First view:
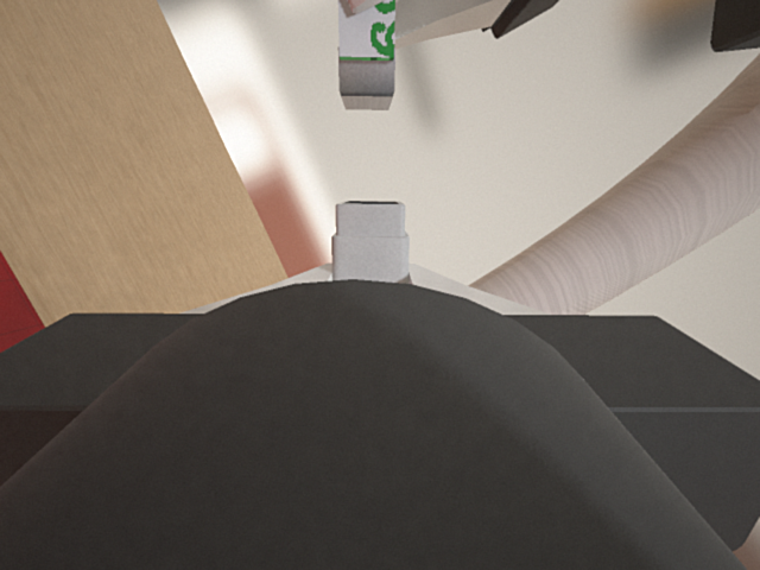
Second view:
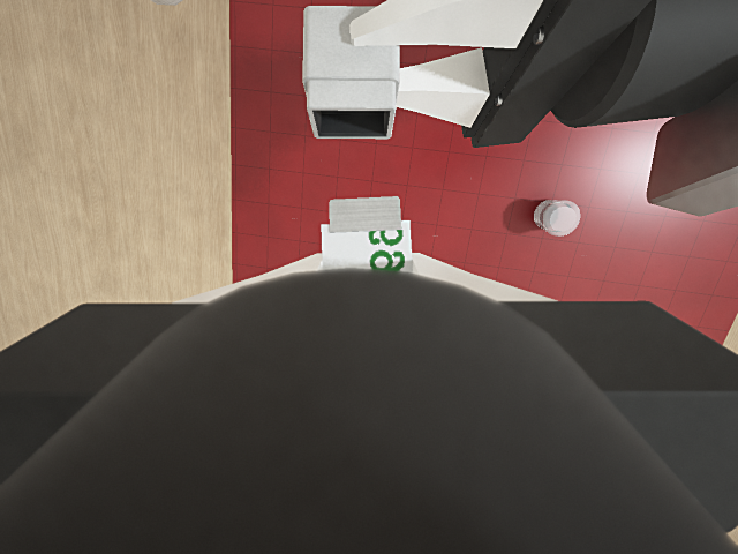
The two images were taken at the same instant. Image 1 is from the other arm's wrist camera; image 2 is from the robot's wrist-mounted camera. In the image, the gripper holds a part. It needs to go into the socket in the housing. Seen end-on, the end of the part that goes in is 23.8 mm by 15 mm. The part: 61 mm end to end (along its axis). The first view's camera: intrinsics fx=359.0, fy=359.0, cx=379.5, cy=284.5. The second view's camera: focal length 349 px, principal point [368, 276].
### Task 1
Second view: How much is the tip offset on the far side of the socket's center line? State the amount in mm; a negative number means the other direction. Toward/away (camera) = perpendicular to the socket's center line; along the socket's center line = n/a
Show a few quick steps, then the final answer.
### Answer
The second view: tip at [364, 204], socket at [352, 124]
The first view: tip at [367, 103], socket at [371, 202]
Let g be the gap along the axis, d the offset away from the second view's camera, and s the offset to the right in the second view
s ≈ 4.5 mm
In the second view it looks 26.0 mm out along the axis: 0.87 g + 0.49 d - 0.01 s = 26.0
In the first view it looks -1.4 mm across the axis (right is positive): -1.0 d - 0.04 s = -1.4
Solving: g = 29.2 mm, d = 1.2 mm
So: 1.2

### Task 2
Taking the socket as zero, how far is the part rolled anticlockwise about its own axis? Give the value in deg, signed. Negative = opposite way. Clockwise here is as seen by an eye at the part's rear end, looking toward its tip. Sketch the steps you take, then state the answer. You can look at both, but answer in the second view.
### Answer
Across its tip, its midline runs from [333, 206] to [396, 202]
Matched to the socket, that would run from [333, 205] to [396, 203]
So it's rolled about 2° anticlockwise
So: 2

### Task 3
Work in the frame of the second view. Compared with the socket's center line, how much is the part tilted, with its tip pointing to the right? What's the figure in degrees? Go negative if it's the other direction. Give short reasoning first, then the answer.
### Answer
Tip at [364, 204]
20 mm back along its center line: [367, 260]
If it were straight, that would be at [364, 260]
The difference has a component of 2.4 px to the right
At about 2.85 px/mm, that's 2.4 / 2.85 = 0.8 mm
Its rear end leans asin(0.8 / 20) = 2° that way, so its tip points to the left
So: -2
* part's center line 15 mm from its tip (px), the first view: [366, 46]
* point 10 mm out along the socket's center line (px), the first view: [371, 171]
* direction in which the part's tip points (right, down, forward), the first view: [-0.01, 0.95, 0.30]
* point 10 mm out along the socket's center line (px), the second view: [352, 151]
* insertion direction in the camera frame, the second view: [0.00, -0.99, 0.10]
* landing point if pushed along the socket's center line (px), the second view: [364, 126]
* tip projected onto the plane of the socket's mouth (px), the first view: [367, 202]

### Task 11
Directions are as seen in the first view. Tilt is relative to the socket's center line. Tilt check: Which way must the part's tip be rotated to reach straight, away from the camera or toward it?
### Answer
The tip must be rotated 2° toward the camera.
